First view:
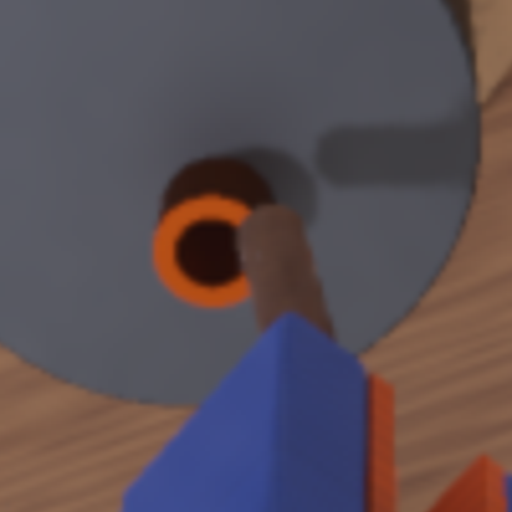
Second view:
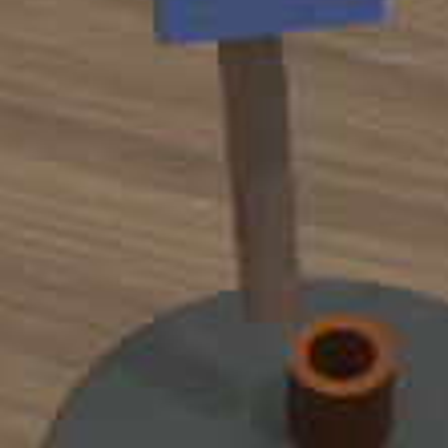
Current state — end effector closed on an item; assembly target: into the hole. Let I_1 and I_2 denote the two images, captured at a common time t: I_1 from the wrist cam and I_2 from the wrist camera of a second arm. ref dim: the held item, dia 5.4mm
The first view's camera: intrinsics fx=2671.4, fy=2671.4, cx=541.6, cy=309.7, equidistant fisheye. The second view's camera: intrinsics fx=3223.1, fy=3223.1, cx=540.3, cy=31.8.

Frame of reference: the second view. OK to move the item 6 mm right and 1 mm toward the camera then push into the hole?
Not yet. Swing the item's rear end 4 degrees right and 9 degrees toward the camera, pivoting on its tip. Then make that move, and guide it straight in.
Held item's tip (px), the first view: (271, 235)
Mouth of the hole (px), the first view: (212, 252)
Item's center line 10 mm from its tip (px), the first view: (287, 296)
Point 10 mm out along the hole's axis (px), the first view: (204, 304)
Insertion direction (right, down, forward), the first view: [-0.05, -0.41, 0.91]
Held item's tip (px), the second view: (272, 312)
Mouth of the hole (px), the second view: (341, 354)
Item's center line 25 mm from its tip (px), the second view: (252, 72)
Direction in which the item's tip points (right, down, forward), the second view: [0.02, 0.84, 0.54]
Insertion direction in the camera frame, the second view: [-0.06, 0.74, 0.67]
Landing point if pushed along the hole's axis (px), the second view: (272, 349)
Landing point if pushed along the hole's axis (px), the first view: (273, 213)
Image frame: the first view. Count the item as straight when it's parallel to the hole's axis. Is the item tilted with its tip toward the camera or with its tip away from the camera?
It's tilted 3° with its tip toward the camera.
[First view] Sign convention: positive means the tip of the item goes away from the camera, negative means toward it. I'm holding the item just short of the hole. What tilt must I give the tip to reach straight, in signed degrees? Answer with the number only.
3
